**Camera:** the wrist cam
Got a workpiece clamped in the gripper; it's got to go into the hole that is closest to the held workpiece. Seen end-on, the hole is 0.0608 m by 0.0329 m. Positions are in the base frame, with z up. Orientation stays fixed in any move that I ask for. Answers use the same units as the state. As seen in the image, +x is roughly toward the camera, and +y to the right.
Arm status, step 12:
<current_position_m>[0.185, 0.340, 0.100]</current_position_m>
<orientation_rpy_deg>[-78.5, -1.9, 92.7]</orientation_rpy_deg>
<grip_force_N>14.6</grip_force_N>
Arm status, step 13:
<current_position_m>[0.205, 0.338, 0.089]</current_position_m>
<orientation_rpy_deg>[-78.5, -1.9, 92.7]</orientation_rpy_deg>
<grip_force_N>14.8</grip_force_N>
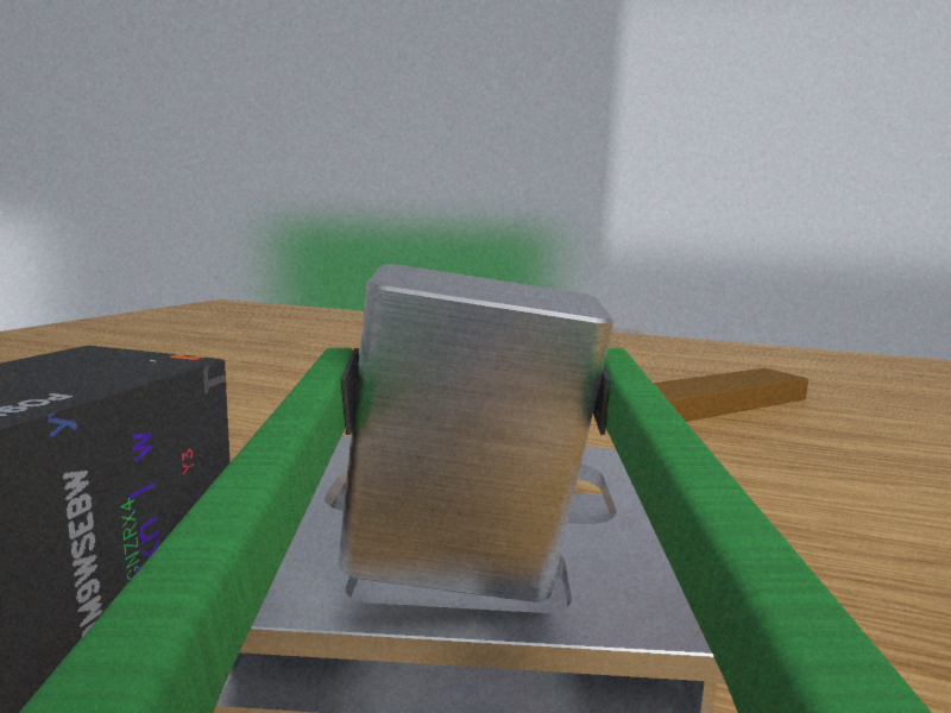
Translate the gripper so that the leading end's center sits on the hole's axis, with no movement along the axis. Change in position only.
[-0.003, 0.004, 0.000]
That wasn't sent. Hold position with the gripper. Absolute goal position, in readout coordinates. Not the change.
[0.205, 0.338, 0.089]
